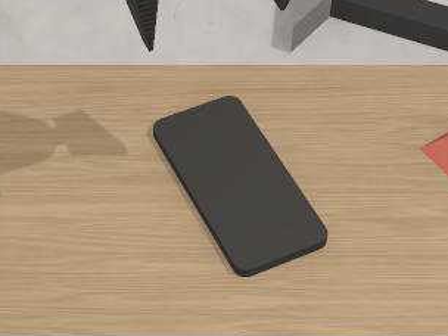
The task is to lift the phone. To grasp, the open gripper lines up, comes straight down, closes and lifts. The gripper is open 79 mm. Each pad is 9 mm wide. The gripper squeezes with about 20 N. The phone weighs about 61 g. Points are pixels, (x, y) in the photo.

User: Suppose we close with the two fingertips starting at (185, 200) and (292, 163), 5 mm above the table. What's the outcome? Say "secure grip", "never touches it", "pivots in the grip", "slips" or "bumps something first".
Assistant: secure grip
